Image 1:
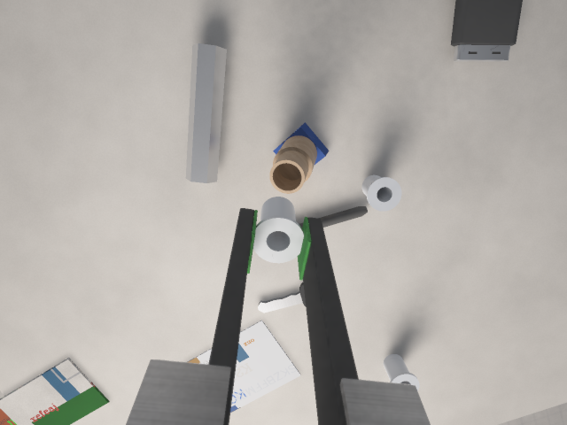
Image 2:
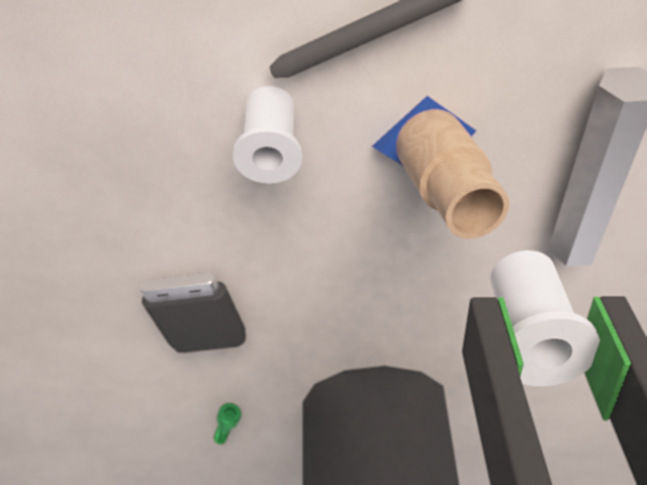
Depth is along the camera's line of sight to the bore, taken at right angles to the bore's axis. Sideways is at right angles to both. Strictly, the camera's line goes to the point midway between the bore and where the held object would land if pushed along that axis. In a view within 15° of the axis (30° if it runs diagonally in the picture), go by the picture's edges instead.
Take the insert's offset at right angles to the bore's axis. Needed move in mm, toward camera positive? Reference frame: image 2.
-4.5 mm
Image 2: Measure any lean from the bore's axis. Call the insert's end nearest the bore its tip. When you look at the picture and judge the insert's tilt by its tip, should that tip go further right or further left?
The tip should go further left.
